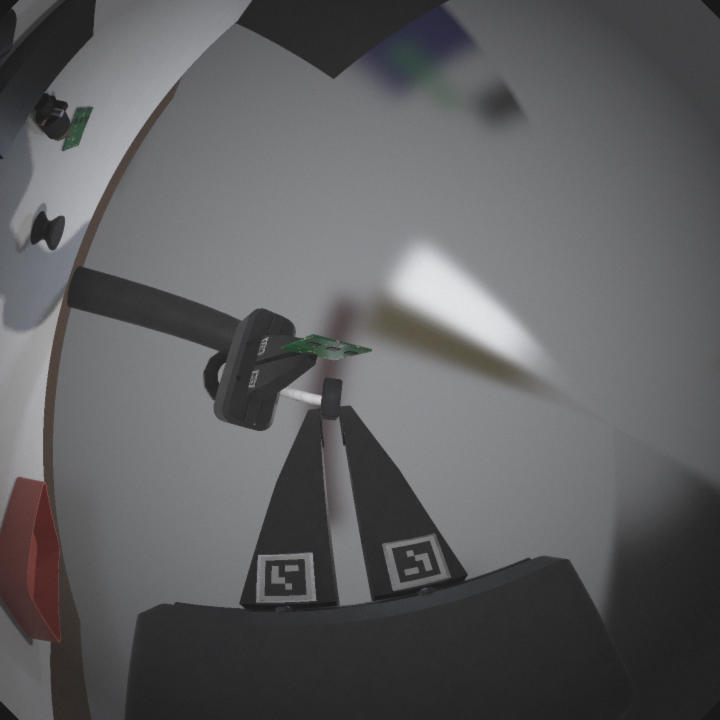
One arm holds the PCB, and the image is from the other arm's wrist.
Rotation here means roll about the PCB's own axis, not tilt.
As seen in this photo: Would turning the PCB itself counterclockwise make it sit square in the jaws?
no
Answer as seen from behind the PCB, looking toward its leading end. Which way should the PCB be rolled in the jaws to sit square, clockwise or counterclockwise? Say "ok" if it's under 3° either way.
counterclockwise
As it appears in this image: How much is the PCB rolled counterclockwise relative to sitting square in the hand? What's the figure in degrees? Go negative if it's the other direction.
9
